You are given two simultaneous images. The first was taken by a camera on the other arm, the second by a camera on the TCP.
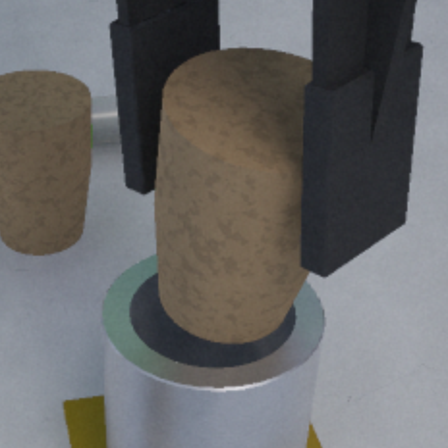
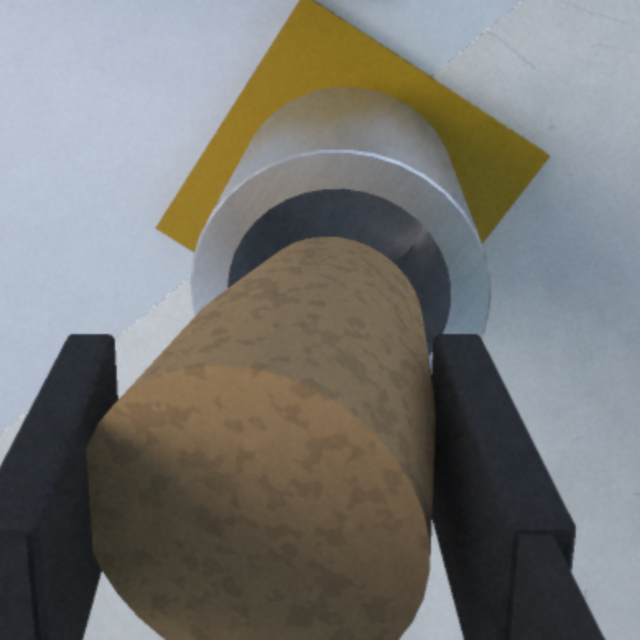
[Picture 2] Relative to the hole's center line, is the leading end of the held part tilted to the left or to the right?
right
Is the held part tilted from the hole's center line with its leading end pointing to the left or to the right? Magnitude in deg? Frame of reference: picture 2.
right, 9°
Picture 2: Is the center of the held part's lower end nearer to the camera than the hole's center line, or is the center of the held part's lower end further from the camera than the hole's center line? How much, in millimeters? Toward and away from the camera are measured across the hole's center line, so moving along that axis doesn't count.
further, 2.6 mm
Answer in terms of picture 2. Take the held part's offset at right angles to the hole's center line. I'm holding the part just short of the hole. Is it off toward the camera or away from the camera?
It's off away from the camera.
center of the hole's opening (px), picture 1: [212, 311]
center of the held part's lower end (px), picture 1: [223, 295]
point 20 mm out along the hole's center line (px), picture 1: [216, 230]
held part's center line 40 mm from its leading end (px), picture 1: [260, 132]
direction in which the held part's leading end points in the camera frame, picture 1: [-0.08, 0.64, 0.76]
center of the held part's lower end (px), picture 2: [333, 319]
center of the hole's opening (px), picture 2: [337, 295]
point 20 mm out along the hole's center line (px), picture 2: [332, 362]
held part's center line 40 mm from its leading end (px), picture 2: [260, 495]
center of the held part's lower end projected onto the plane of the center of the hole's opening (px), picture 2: [334, 311]
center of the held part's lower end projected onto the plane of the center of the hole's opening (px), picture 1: [222, 306]
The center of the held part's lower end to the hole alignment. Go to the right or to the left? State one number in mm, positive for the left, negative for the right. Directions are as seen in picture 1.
2.1
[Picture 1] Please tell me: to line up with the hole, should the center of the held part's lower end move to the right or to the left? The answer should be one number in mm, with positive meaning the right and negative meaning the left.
-2.1
